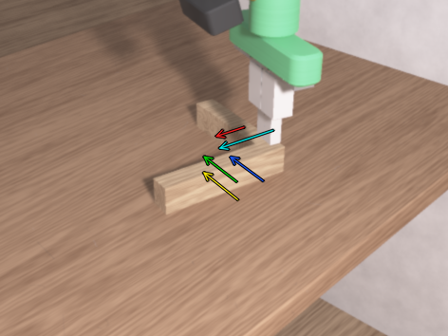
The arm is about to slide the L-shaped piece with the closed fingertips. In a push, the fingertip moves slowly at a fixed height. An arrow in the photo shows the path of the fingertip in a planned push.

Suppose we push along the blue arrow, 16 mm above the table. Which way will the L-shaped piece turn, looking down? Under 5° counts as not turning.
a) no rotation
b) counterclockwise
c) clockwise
a

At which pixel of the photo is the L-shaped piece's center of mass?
[226, 154]

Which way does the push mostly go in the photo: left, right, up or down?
left

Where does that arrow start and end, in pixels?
From [263, 180] to [230, 157]
